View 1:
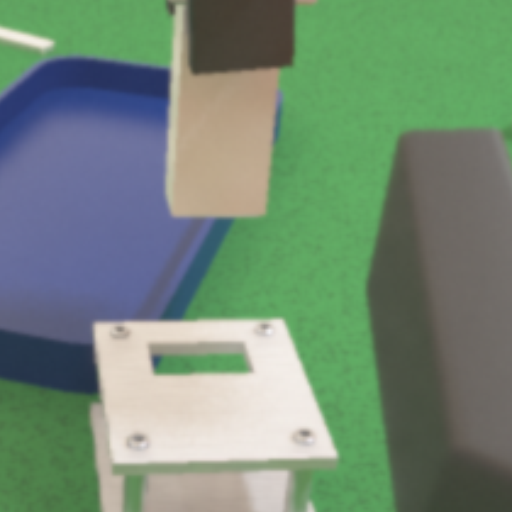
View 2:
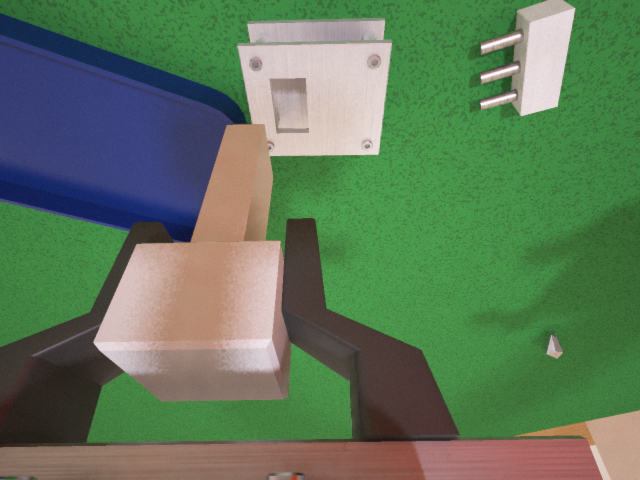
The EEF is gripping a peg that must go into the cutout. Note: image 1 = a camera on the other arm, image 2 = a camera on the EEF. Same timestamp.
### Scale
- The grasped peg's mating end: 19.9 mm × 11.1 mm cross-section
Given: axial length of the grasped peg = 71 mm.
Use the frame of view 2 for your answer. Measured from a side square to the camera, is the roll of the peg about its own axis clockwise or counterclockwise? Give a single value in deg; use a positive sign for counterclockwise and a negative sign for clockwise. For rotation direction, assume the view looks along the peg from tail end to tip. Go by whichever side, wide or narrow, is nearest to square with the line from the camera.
19
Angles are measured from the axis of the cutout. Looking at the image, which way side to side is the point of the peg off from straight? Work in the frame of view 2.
Left
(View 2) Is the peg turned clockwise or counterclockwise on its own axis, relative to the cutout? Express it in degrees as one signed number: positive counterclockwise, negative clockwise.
0
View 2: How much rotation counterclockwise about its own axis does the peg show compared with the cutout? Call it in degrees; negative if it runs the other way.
0
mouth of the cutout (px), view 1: (200, 357)
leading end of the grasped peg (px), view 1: (214, 207)
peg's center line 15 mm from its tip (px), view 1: (219, 143)
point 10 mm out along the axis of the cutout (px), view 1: (203, 318)
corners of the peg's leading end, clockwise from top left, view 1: (171, 198), (251, 197), (258, 216), (176, 217)
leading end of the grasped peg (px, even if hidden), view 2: (252, 150)
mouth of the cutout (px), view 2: (290, 107)
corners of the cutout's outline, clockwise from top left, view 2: (269, 78), (305, 78), (309, 132), (276, 133)
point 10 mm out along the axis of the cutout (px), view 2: (288, 121)
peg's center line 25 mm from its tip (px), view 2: (240, 205)
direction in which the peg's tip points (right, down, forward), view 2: [-0.01, -0.76, 0.65]
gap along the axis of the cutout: 31.8 mm
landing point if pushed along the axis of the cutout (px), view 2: (264, 101)
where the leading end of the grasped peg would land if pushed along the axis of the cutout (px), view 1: (204, 334)
